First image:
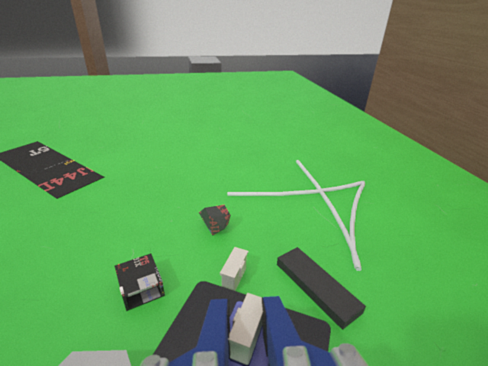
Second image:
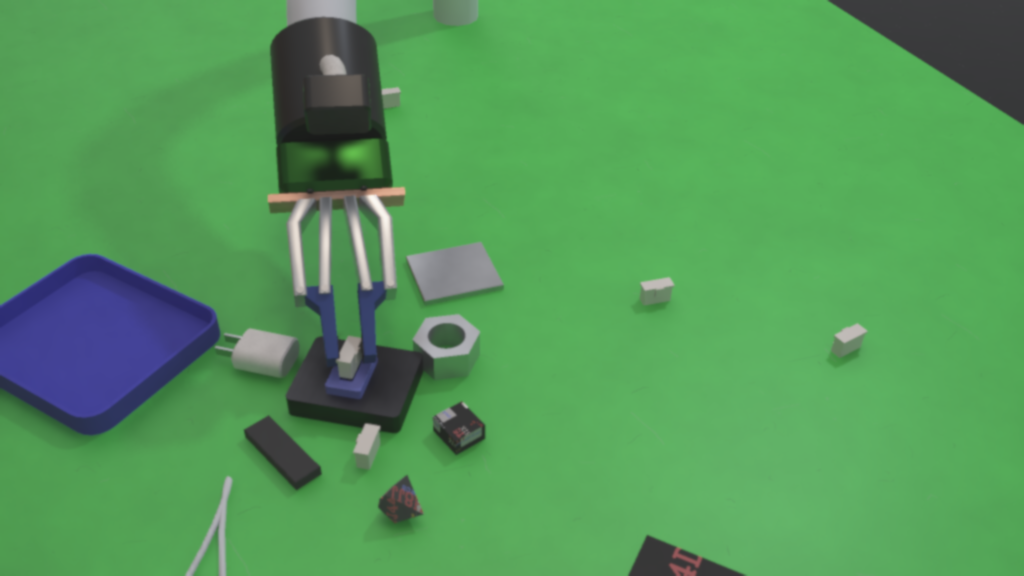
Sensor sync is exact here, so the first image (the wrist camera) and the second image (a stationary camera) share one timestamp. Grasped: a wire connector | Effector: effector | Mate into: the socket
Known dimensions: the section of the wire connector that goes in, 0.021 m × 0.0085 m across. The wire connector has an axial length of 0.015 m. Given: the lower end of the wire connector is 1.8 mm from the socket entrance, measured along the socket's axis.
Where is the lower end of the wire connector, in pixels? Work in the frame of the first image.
(247, 338)
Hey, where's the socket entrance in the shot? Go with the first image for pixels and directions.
(247, 340)
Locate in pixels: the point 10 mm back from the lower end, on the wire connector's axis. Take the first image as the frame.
(248, 324)
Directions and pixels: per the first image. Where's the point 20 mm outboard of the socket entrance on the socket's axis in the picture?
(249, 312)
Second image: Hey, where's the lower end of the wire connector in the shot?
(351, 366)
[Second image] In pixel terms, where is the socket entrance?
(351, 368)
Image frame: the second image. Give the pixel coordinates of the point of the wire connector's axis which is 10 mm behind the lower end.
(349, 354)
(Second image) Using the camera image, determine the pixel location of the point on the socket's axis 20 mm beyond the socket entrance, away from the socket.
(348, 345)
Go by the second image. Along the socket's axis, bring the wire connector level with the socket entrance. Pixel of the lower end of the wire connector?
(351, 368)
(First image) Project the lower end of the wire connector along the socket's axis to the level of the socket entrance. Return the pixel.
(247, 340)
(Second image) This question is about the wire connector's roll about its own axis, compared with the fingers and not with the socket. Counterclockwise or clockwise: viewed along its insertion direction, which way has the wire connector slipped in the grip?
It has slipped clockwise in the grip.
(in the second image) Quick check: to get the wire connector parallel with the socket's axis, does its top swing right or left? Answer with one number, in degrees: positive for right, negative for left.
0
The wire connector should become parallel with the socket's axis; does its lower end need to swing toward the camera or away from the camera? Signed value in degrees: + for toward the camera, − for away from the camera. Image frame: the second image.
0
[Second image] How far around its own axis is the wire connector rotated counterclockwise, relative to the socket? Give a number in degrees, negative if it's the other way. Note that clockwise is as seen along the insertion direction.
0
